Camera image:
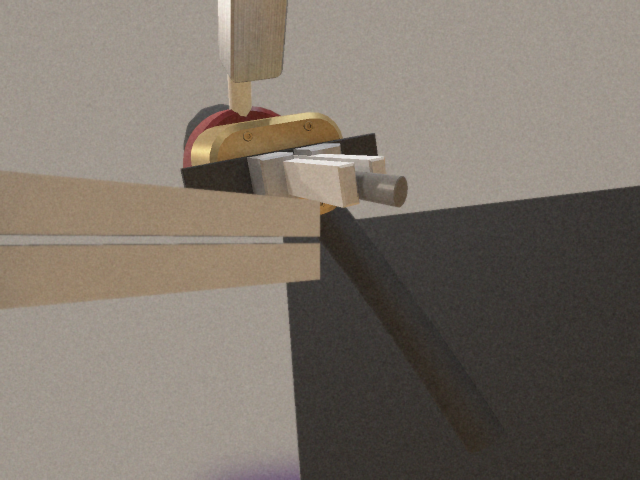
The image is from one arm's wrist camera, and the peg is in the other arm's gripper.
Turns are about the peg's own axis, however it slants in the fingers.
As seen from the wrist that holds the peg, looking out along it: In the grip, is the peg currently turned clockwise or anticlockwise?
Anticlockwise
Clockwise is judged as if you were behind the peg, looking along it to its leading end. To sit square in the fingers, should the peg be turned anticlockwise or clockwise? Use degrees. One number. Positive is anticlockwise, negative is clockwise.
-16.2
